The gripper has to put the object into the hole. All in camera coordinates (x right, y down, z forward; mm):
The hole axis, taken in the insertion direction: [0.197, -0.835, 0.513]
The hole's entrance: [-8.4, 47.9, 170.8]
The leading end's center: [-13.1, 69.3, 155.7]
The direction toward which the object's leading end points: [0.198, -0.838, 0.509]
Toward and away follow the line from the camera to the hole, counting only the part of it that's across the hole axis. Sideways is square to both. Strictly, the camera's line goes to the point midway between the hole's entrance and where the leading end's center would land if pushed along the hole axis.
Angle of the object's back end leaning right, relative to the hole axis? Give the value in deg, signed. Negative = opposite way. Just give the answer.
0
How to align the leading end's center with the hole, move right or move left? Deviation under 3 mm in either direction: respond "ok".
ok
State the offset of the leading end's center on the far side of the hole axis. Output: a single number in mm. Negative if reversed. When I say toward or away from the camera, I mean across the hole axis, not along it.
-1.7
